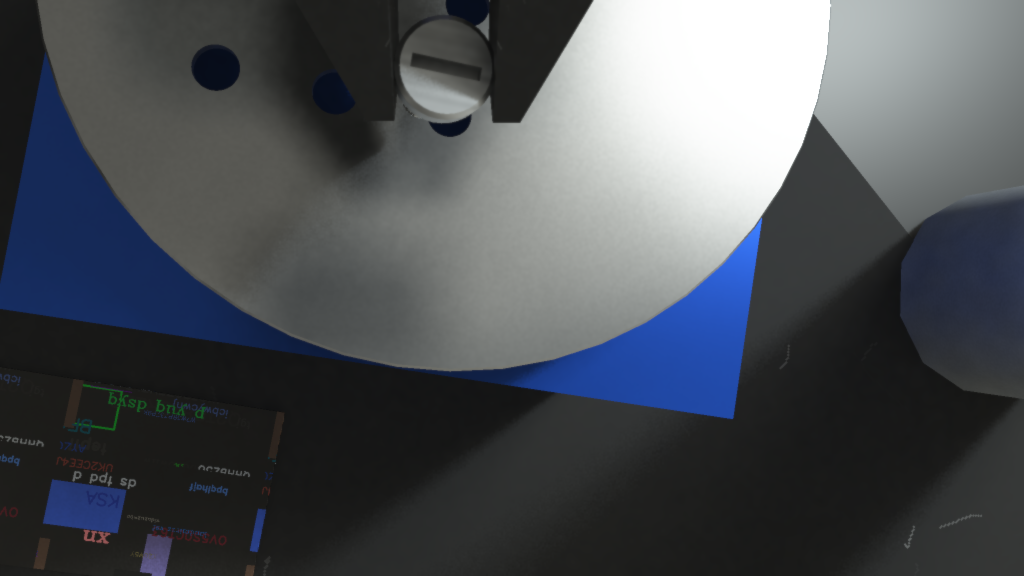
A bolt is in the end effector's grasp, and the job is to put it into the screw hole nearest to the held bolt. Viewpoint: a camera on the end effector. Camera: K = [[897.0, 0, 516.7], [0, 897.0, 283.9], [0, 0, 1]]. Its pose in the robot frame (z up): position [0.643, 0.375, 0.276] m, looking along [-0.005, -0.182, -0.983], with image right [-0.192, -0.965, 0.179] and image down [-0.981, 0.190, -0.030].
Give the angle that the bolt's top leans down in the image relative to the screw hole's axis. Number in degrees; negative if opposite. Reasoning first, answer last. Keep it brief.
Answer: Lower end at (422, 98)
30 mm back along its center line: (443, 71)
If it were straight, that would be at (442, 37)
The difference has a component of 33.5 px down in the image
At about 8.72 px/mm, that's 33.5 / 8.72 = 3.8 mm
Its top leans asin(3.8 / 30) = 7° that way, so its lower end points up in the image
Answer: 7

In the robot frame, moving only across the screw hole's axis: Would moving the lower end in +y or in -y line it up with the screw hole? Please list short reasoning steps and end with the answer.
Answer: Move right ≈ 5.0 mm, along [-0.20, -0.98, 0.00]
Move down in the image ≈ 0.2 mm, along [-0.98, 0.20, 0.00]
y: 5.0 × -0.98 + 0.2 × 0.2 = -4.9 mm
Answer: -y

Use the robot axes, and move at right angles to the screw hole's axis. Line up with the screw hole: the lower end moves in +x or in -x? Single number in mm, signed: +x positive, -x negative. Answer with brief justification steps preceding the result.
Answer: Move right ≈ 5.0 mm, along [-0.20, -0.98, 0.00]
Move down in the image ≈ 0.2 mm, along [-0.98, 0.20, 0.00]
x: 5.0 × -0.2 + 0.2 × -0.98 = -1.2 mm
Answer: -1.2

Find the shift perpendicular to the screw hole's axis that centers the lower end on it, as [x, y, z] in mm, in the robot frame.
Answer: [-1.1, -4.8, 0.0]

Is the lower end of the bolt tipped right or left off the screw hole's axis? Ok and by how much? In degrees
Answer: 0 deg

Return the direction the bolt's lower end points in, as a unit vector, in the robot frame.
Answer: [0.13, -0.02, -0.99]

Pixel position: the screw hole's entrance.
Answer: (449, 114)

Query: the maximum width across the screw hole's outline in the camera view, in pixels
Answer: 45 px

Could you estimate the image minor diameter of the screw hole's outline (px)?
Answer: 43 px

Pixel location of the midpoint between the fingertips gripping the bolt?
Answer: (443, 94)

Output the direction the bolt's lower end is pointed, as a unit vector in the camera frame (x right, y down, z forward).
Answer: [-0.18, -0.10, 0.98]

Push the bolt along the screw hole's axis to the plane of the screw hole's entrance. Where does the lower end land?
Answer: (417, 112)
